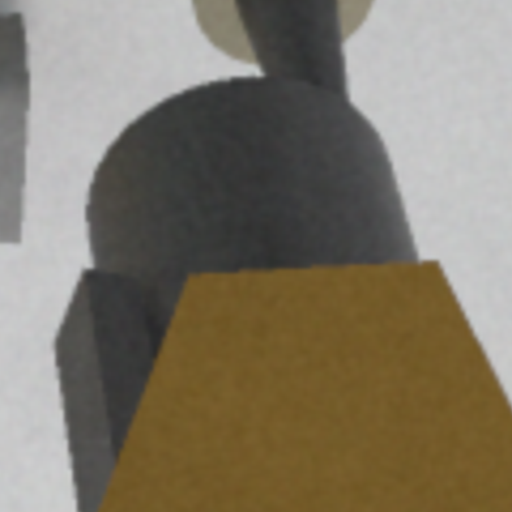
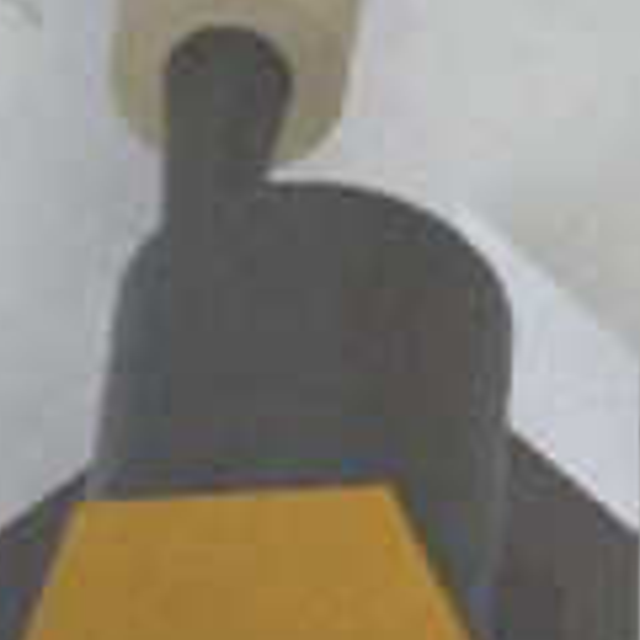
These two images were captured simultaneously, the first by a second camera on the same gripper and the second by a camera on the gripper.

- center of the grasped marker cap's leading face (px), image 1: (239, 200)
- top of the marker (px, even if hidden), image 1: (321, 137)
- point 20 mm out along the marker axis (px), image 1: (397, 446)
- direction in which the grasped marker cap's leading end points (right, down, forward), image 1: [-0.14, -0.76, 0.63]
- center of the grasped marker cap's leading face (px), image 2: (313, 324)
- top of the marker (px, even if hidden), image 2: (201, 261)
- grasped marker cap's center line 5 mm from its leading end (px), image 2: (302, 425)
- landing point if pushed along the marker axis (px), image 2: (320, 263)
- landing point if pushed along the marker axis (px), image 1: (229, 152)

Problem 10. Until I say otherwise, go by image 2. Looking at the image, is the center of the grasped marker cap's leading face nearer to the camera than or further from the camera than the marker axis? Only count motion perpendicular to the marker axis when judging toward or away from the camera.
nearer

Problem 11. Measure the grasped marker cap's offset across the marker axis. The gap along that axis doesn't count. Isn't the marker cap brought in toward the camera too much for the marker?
Yes

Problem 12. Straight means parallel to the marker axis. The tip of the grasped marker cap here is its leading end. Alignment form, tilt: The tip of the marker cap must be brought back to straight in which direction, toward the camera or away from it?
The tip must be brought back 4.1° away from the camera.

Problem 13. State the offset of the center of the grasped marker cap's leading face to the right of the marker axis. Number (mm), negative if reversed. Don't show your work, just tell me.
+4.5

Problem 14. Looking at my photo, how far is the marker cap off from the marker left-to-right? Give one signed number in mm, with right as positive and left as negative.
+4.5 mm
